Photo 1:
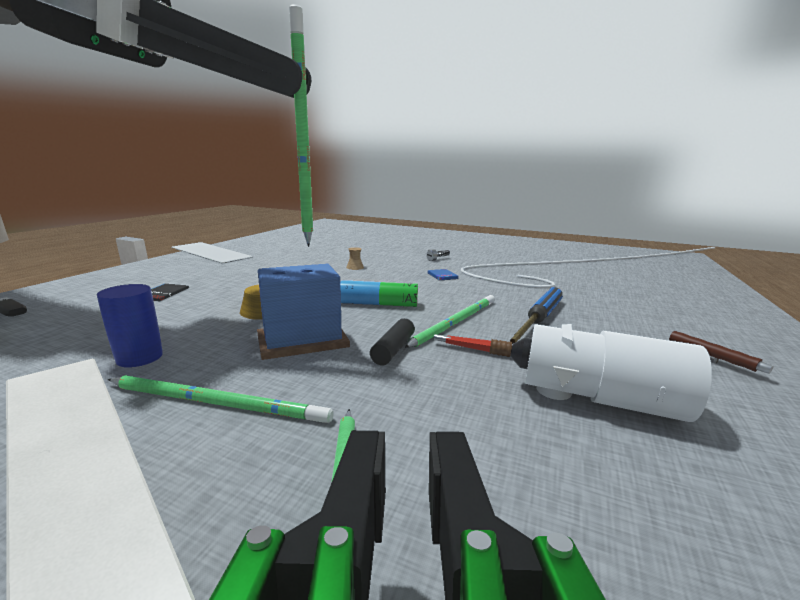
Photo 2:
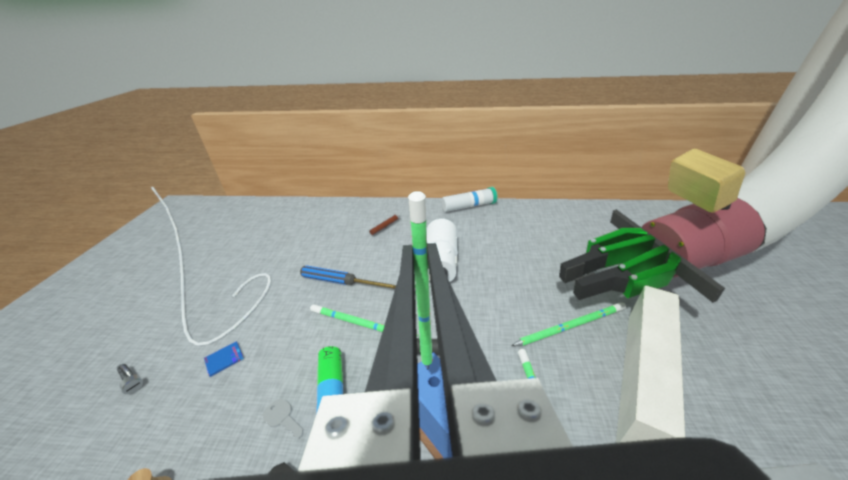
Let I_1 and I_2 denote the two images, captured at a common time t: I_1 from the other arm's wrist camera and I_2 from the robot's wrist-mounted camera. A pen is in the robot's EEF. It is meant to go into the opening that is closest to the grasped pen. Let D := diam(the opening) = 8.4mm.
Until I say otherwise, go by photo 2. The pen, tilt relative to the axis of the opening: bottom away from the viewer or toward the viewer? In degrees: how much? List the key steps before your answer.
If it were straight, the pen would be seen about 32° from end-on
It's seen about 32° from end-on
Its tail end leans 32 - 32 = 0°
Answer: 0 degrees
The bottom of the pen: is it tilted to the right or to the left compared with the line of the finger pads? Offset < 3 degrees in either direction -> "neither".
neither
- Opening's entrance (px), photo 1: (307, 270)
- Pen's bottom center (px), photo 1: (308, 247)
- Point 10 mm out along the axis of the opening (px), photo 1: (306, 256)
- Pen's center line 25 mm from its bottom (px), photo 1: (306, 209)
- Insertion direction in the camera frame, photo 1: [-0.02, 0.93, 0.36]
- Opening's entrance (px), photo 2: (434, 380)
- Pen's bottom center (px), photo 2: (427, 369)
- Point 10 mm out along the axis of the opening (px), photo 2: (433, 373)
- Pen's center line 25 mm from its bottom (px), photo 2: (426, 347)
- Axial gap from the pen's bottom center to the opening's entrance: 15.4 mm
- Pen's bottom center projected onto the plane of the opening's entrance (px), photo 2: (428, 381)
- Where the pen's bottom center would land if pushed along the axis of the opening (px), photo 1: (309, 268)
